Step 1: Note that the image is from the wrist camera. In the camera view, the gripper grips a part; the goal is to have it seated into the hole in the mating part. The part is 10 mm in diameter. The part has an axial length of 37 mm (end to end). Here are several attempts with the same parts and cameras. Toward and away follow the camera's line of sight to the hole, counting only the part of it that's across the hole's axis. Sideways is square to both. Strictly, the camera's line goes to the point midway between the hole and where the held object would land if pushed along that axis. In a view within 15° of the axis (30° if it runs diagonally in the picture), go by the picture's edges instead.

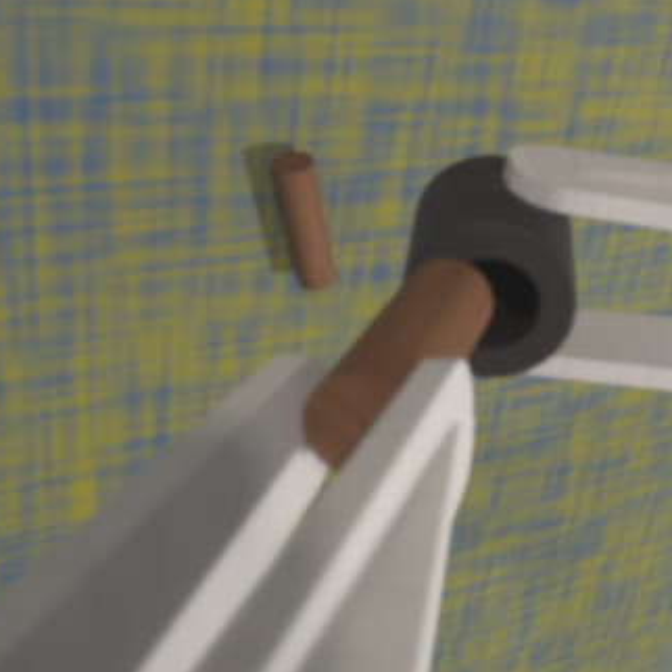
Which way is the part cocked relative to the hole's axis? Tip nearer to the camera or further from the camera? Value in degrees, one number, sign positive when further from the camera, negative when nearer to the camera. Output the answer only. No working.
7
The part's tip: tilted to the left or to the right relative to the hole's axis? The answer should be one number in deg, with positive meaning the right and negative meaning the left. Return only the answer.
10
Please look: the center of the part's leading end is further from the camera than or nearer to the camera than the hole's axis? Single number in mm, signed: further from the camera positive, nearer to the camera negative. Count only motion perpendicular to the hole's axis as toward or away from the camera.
-1
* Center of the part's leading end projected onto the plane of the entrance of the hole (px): (448, 296)

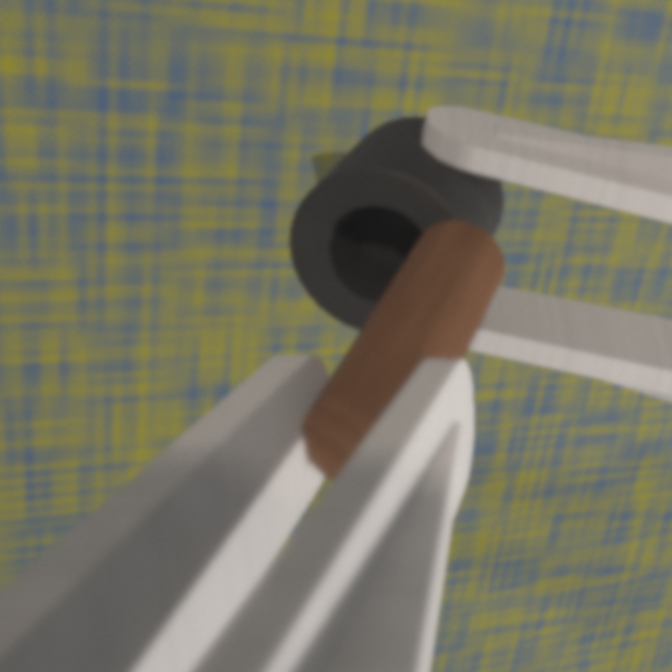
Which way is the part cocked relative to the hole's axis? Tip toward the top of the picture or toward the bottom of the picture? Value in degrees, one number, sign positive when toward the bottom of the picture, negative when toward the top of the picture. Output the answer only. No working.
-5
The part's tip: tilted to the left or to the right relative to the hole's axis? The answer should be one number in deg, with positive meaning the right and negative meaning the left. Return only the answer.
3
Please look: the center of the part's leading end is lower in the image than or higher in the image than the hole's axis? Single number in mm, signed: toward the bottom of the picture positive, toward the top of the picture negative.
1
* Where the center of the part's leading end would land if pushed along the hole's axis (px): (461, 259)

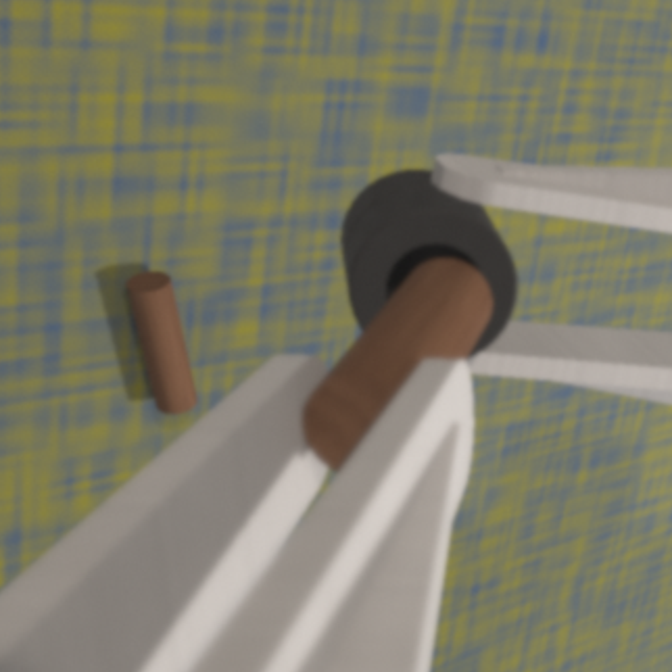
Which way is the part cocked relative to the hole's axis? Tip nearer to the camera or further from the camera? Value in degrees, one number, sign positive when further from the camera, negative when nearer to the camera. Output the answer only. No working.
5
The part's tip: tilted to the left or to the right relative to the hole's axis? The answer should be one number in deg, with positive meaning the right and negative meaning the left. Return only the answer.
17
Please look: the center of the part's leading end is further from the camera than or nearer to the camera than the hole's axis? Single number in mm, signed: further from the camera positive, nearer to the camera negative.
-2
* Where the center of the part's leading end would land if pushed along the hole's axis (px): (438, 274)

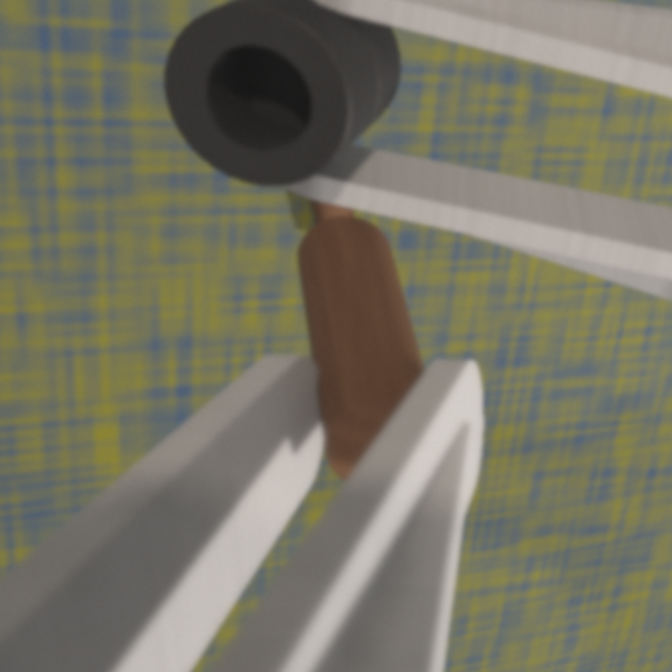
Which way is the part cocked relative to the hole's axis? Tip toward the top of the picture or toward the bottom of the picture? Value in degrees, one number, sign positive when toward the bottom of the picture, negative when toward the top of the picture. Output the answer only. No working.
-8
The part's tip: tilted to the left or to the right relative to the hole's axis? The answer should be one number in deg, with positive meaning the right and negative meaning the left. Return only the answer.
-19
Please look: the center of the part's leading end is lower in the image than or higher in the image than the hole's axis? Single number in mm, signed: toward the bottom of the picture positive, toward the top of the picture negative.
16
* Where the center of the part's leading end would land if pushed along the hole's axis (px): (359, 239)

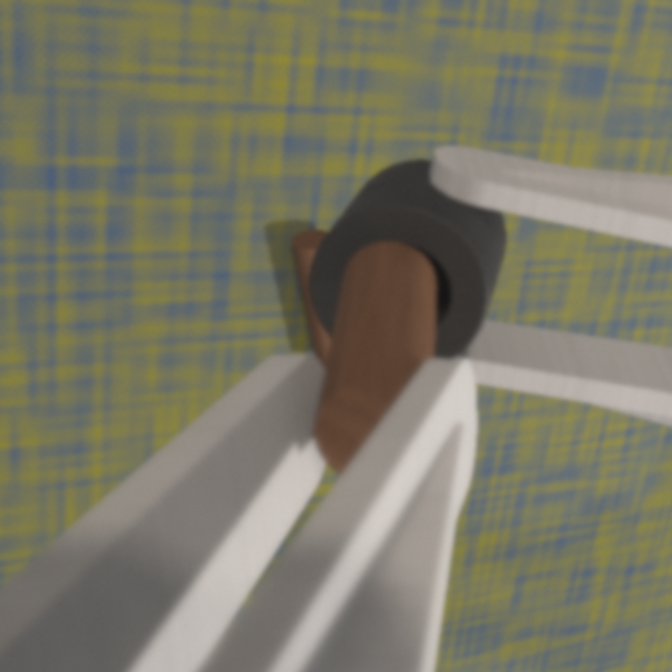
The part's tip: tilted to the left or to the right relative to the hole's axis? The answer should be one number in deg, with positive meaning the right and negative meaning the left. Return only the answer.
-7
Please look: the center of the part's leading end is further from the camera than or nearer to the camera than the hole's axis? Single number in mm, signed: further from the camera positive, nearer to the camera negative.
-1
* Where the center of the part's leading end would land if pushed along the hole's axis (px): (391, 280)

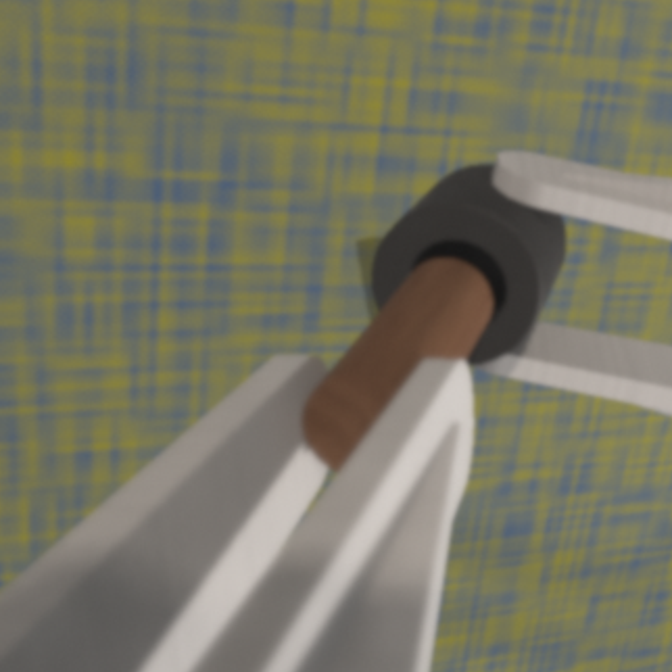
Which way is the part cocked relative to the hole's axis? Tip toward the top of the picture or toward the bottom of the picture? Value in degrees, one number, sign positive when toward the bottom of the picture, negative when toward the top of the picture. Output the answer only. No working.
0
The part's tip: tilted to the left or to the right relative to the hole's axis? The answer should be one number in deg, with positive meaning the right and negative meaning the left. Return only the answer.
0
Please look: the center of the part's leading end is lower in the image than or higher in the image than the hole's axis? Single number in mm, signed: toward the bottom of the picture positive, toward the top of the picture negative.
0
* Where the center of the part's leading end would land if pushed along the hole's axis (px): (457, 287)

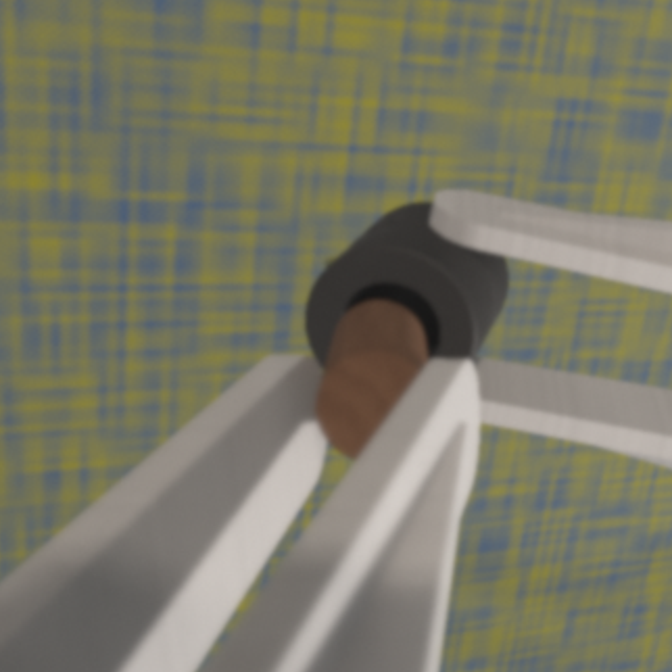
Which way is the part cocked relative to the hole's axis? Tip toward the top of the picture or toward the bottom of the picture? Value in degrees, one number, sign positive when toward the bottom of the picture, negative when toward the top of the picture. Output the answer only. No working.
10
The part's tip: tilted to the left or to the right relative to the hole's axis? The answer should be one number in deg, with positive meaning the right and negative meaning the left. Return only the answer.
-15
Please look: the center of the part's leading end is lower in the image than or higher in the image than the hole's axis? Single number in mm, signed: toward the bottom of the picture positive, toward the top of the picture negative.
0
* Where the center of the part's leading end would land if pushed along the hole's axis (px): (389, 331)

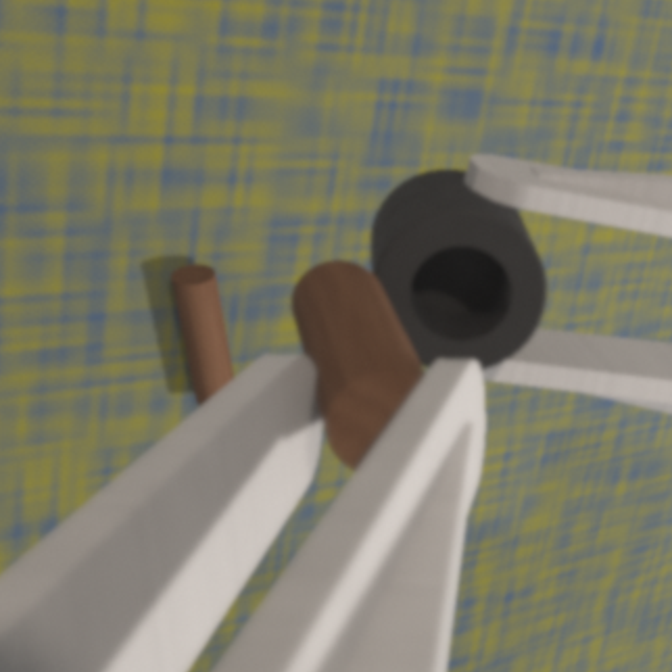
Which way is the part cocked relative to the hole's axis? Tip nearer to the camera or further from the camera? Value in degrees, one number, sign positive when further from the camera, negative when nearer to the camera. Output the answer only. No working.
0
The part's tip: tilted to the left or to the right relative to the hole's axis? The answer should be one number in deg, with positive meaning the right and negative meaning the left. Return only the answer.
-7
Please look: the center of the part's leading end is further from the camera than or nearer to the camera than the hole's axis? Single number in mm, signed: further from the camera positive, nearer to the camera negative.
-1
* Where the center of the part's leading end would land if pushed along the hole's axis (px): (338, 295)
